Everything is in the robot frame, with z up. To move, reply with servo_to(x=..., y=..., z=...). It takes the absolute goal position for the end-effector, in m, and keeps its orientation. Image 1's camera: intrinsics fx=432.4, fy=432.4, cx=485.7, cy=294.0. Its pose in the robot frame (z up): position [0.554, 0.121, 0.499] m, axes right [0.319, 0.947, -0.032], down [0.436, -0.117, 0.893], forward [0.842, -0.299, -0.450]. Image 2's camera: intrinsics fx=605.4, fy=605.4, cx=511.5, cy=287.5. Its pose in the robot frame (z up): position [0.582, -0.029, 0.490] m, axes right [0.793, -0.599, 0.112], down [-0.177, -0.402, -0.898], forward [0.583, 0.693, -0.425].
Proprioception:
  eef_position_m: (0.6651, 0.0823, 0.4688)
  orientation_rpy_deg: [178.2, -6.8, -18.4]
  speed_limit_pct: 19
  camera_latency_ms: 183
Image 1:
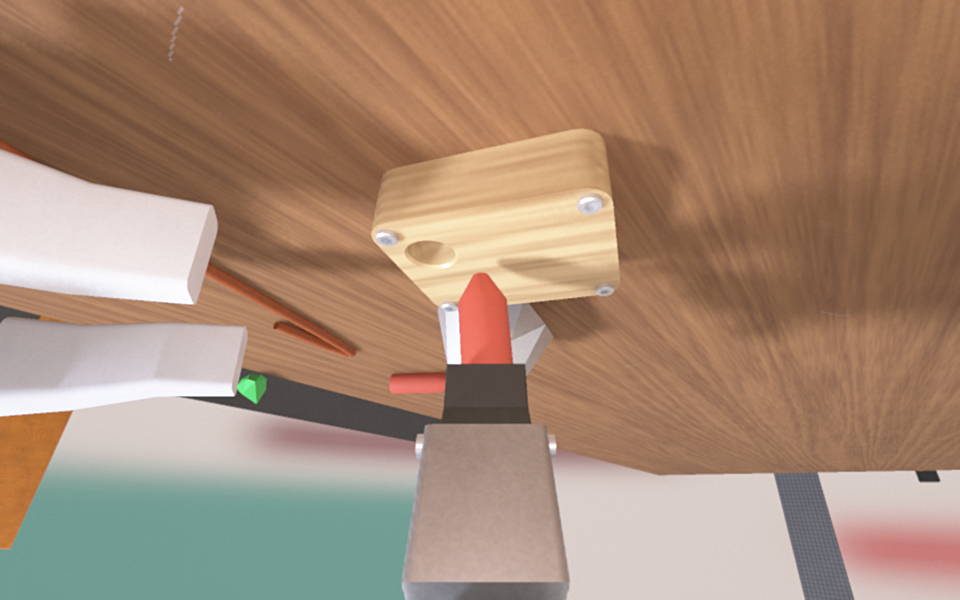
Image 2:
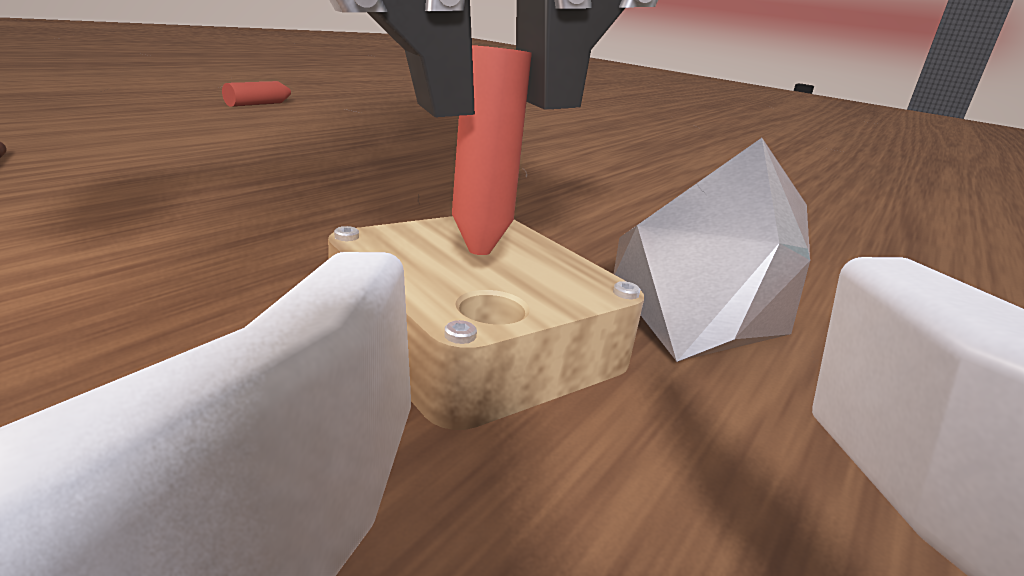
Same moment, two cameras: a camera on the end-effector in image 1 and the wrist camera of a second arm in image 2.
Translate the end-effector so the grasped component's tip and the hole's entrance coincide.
servo_to(x=0.6595, y=0.0678, z=0.4622)
